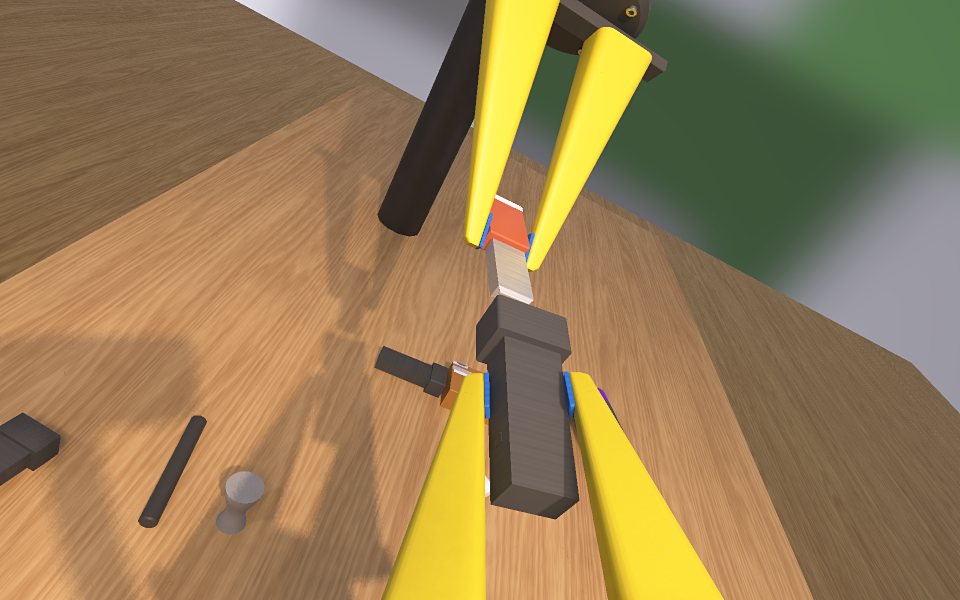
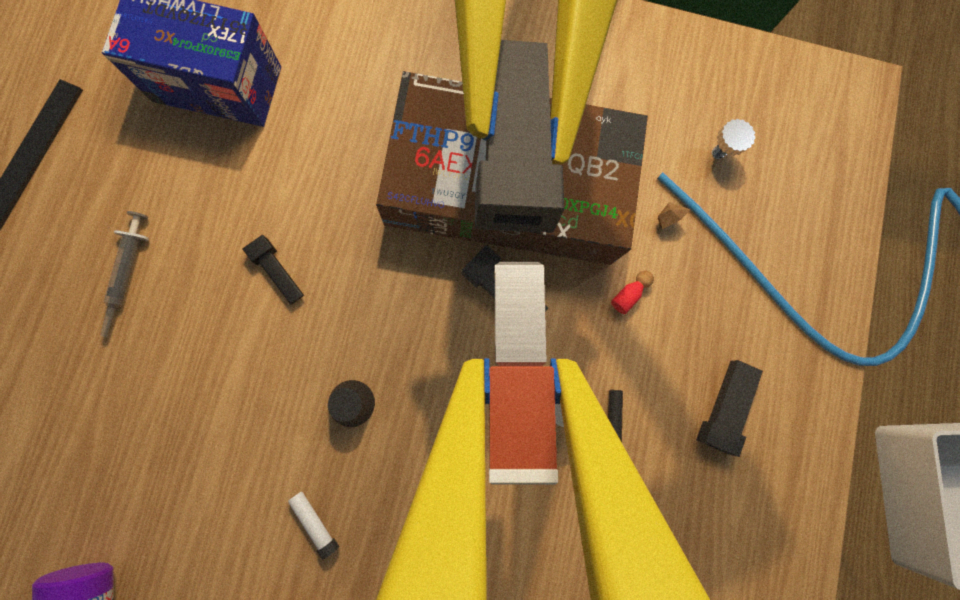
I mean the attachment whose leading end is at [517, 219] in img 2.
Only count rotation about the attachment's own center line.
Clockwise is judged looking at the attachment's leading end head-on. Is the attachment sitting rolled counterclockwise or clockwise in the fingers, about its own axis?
counterclockwise
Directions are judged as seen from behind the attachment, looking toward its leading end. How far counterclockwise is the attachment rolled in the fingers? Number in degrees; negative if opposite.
-27
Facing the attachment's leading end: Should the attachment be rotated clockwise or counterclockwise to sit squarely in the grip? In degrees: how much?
27° clockwise
